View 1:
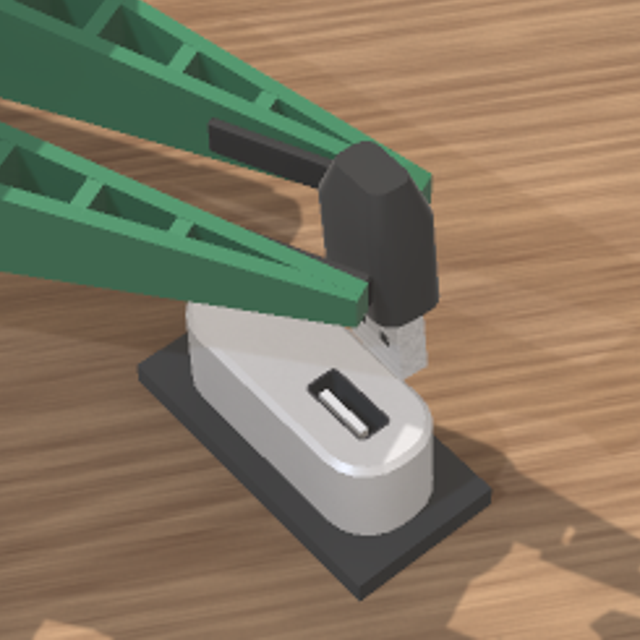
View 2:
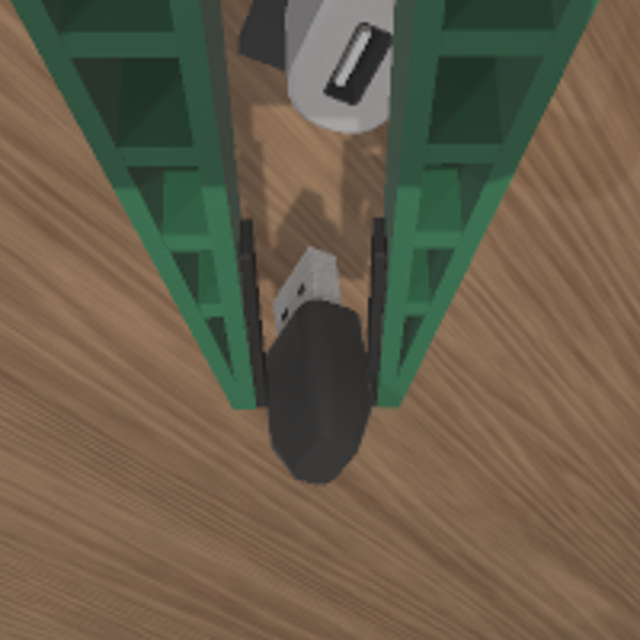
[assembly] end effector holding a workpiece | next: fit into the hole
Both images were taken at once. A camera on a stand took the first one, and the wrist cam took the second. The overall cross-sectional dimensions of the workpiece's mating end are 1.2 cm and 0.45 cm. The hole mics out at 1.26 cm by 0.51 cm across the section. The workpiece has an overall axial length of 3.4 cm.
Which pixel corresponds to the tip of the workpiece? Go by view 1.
[389, 349]
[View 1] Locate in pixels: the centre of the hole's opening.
[347, 404]
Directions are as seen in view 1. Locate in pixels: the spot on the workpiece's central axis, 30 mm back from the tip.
[373, 188]
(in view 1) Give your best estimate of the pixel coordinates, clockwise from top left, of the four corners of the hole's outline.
[307, 388], [334, 370], [388, 420], [362, 439]
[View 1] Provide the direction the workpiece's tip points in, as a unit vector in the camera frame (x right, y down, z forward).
[0.05, 0.77, 0.63]
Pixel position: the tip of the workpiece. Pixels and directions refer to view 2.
[303, 279]
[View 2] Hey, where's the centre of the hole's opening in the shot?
[358, 65]
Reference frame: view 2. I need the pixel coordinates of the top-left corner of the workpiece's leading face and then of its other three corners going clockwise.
[308, 245], [336, 255], [298, 310], [272, 302]
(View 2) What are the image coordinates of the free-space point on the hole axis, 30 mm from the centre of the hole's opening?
[368, 219]
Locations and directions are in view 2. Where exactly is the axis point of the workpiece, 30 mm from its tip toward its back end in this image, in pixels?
[322, 439]
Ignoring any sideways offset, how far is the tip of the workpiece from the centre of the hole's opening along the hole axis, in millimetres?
30.0 mm
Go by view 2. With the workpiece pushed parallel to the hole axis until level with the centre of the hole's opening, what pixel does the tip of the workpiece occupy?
[298, 130]
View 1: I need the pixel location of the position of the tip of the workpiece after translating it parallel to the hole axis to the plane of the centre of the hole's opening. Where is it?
[392, 478]
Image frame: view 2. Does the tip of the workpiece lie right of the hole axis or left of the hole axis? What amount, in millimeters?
Left, 9.9 mm
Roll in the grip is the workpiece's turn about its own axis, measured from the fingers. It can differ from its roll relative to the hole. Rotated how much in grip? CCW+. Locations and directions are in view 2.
-28.9°
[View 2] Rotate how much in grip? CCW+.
+28.9°
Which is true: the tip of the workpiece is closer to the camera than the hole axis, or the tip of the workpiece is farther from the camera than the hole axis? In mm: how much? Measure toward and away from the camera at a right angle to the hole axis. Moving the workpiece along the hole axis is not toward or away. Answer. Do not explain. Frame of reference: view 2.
Farther, 11.2 mm
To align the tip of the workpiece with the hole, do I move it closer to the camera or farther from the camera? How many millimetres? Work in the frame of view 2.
Closer, 11.2 mm
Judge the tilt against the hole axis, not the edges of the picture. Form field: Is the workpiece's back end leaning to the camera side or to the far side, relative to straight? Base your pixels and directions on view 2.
The back end leans 4.6° to the camera side.
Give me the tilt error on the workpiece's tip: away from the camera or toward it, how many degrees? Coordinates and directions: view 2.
Away from the camera, 4.6°
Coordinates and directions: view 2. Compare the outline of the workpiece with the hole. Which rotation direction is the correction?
Counterclockwise
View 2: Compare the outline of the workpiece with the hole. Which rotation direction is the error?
Clockwise
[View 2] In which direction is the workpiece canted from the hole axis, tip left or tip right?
Left
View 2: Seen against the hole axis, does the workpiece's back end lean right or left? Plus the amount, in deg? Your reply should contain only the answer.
Right, 3.6°
